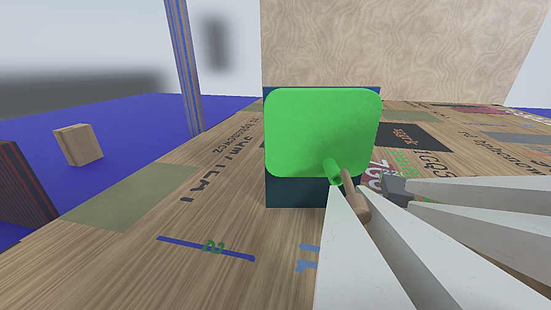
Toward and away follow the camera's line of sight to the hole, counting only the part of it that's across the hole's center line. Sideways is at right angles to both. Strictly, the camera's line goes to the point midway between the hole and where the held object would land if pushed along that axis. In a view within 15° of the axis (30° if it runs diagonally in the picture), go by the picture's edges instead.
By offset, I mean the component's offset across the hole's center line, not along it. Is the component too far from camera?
No
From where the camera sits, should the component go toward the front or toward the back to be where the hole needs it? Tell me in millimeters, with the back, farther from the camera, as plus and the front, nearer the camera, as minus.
+3.9 mm
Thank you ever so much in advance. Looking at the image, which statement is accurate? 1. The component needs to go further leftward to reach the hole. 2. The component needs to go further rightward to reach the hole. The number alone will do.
1
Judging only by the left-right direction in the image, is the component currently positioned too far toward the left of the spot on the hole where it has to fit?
No
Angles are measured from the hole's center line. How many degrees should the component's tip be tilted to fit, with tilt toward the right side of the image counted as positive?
-6°
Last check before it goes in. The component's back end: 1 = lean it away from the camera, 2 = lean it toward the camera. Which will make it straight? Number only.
1
